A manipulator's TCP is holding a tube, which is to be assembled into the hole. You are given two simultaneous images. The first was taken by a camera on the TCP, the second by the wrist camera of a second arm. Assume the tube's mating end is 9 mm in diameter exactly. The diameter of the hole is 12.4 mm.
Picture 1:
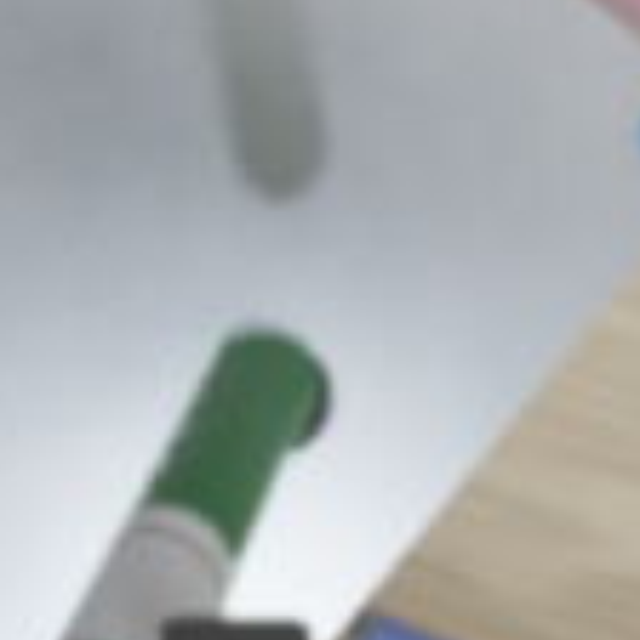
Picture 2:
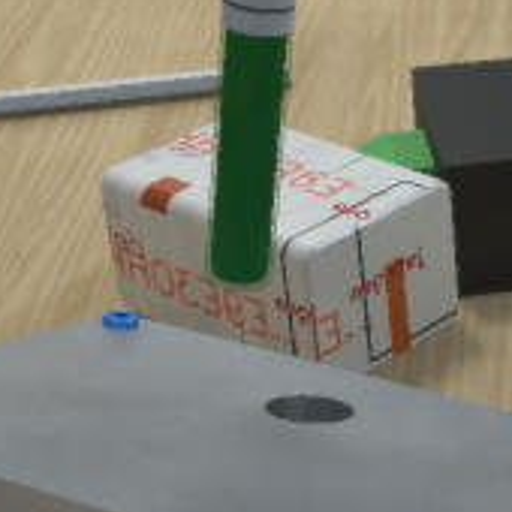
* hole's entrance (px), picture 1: (269, 395)
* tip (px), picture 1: (268, 365)
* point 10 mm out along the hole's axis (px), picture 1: (266, 441)
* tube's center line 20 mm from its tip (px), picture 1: (217, 471)
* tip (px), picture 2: (238, 278)
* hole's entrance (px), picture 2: (309, 409)
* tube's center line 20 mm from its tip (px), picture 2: (248, 137)
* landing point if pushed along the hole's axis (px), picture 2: (232, 405)
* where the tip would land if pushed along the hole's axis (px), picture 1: (274, 290)
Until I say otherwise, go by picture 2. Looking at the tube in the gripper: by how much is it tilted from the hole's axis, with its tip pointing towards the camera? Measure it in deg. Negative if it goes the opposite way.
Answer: -10
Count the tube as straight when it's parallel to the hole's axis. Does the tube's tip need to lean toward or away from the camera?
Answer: It needs to lean toward the camera.
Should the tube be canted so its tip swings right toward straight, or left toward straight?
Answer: Right
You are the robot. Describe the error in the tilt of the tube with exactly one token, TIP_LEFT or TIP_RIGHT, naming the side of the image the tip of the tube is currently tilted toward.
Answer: TIP_LEFT
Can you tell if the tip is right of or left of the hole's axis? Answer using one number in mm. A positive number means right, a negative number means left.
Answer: -10
